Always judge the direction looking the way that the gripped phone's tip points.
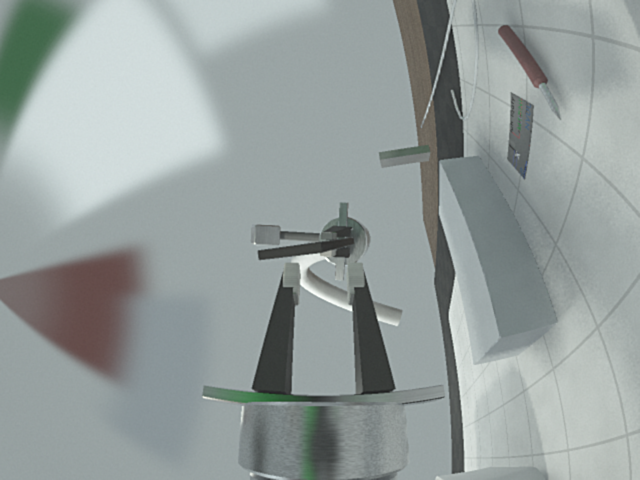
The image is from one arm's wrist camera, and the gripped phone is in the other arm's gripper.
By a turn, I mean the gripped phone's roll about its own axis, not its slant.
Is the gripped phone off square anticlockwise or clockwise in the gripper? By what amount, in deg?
Clockwise, 12°
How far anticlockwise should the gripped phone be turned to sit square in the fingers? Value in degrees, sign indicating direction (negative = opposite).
12
